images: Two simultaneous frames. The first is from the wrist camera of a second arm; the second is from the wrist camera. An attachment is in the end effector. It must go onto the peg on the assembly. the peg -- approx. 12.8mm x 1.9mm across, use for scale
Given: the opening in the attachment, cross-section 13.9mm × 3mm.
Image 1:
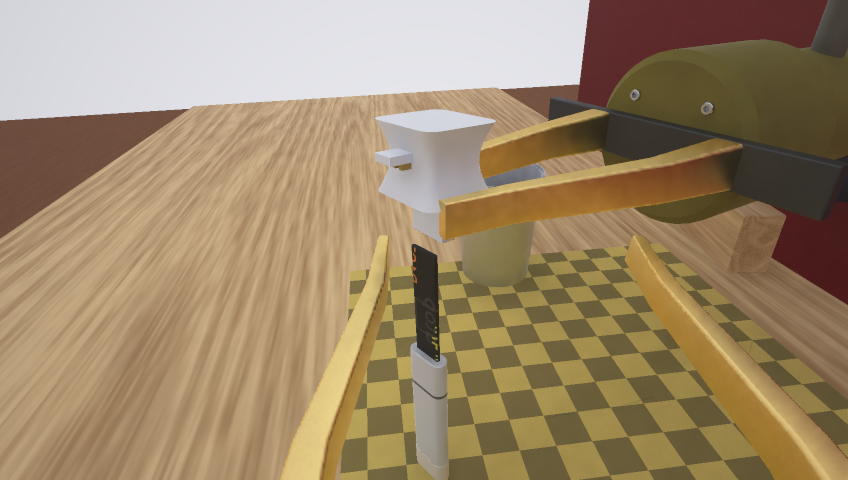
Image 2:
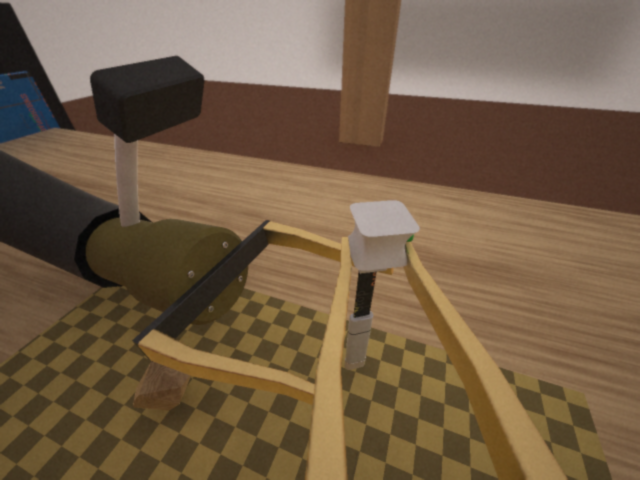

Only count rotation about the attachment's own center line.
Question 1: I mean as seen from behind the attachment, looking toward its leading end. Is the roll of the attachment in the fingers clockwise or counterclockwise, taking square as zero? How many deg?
10° counterclockwise

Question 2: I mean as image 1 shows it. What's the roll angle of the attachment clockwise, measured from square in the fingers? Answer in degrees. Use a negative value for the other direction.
-10

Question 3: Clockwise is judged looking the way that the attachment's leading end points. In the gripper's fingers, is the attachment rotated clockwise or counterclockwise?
Counterclockwise
